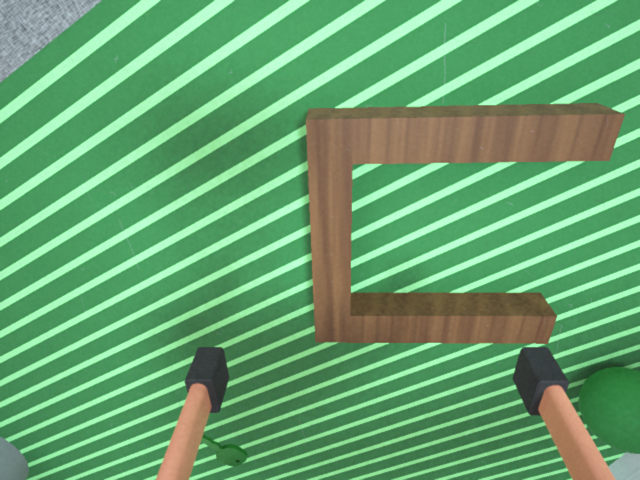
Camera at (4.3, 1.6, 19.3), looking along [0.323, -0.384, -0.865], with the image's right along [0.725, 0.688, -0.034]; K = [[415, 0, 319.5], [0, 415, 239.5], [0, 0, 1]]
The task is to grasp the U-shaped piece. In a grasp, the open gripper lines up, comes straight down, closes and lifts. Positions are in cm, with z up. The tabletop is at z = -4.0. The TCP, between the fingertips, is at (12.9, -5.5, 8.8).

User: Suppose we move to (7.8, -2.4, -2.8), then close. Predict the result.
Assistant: A finger hits the U-shaped piece on the way in.
